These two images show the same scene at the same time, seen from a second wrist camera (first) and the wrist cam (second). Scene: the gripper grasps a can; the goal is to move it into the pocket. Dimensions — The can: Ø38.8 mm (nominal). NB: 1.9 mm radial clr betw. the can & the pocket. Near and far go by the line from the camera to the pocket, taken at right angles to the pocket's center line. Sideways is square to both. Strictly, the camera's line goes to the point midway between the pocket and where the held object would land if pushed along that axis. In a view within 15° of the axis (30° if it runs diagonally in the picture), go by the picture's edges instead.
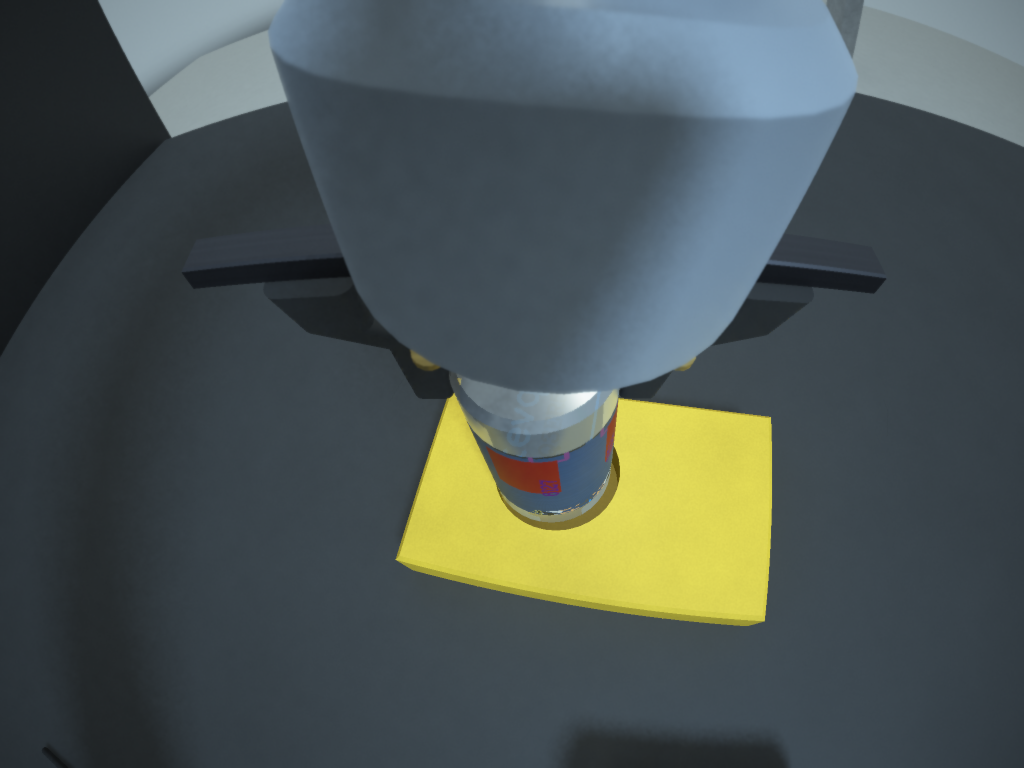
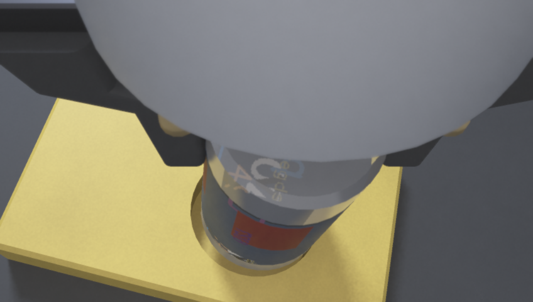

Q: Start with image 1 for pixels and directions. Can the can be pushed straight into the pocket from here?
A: Not yet. Move the can 1 mm right. Then push it straight in.
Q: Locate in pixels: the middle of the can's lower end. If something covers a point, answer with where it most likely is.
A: (552, 469)
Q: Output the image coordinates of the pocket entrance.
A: (557, 469)
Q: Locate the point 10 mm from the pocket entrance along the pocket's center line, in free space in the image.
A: (555, 458)
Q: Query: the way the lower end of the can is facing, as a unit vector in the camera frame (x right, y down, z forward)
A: [0.14, 0.53, 0.84]
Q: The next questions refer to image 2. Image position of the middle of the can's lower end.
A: (260, 211)
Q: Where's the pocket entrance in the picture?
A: (256, 210)
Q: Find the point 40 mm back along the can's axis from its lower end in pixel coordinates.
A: (280, 166)
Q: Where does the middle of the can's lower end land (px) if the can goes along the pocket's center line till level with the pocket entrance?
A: (260, 211)
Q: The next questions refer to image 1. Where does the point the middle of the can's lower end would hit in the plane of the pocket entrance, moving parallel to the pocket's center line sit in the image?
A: (552, 469)
